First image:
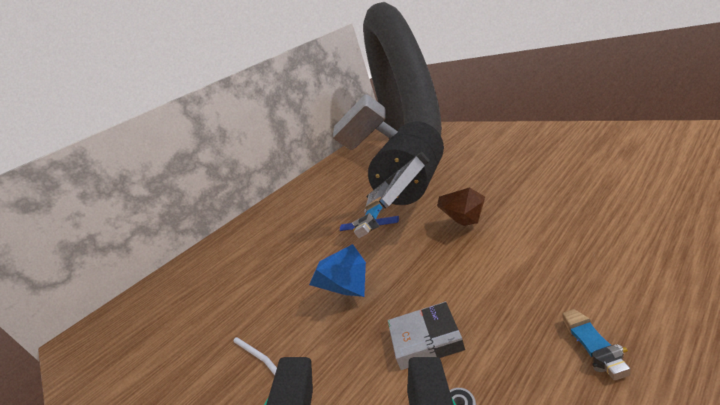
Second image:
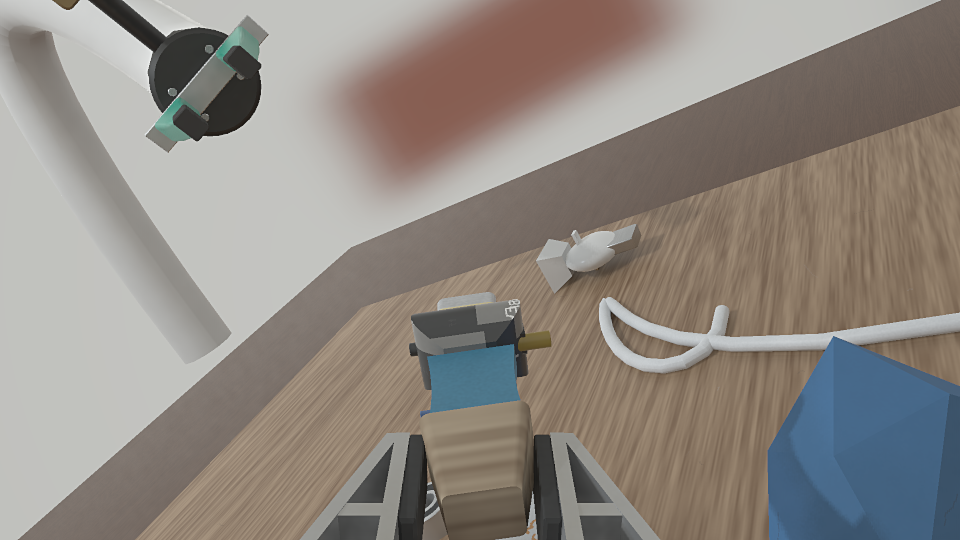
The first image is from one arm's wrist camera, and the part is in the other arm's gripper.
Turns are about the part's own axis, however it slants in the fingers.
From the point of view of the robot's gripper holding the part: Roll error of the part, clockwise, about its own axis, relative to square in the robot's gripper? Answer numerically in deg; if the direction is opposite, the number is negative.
-8
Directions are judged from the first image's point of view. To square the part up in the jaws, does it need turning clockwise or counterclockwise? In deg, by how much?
counterclockwise, 8°
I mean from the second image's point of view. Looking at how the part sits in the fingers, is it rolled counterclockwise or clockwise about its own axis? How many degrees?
counterclockwise, 8°
